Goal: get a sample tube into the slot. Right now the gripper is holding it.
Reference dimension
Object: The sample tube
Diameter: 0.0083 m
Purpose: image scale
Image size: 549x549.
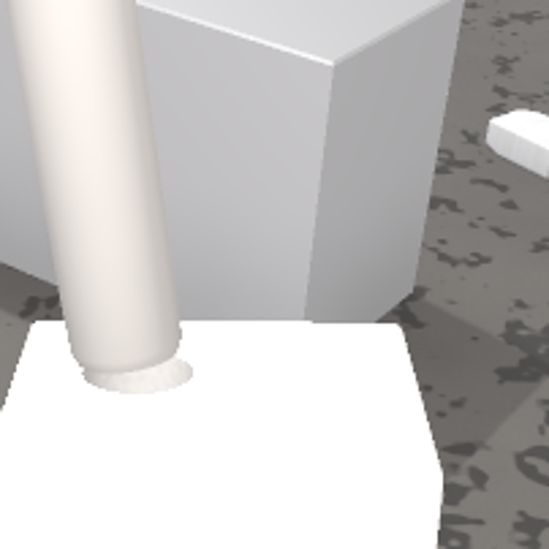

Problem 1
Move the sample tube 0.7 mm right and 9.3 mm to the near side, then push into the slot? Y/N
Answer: No. That move goes the wrong way. Tilt the sample tube's rear end 7° right and 2° to the near side, pivoting on its tip. Move the sample tube 0.7 mm right and 9.3 mm to the far side. Then slide it straight in.

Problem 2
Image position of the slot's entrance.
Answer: (138, 372)

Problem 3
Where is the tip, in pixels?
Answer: (128, 354)

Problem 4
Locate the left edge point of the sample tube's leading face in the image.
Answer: (77, 361)

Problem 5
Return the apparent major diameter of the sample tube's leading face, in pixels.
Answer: 102 px

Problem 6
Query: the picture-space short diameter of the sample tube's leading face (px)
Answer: 34 px

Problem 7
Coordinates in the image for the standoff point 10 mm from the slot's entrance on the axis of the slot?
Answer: (135, 249)

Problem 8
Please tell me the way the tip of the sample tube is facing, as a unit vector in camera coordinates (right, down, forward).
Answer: [0.12, 0.85, 0.51]

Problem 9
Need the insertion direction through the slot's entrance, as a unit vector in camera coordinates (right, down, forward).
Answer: [0.00, 0.84, 0.54]

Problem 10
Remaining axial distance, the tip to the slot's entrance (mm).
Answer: 5.2 mm

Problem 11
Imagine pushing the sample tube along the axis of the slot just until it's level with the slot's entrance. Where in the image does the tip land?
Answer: (130, 420)

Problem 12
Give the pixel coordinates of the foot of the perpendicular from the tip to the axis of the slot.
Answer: (136, 309)

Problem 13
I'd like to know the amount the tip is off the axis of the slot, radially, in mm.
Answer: 9.4 mm
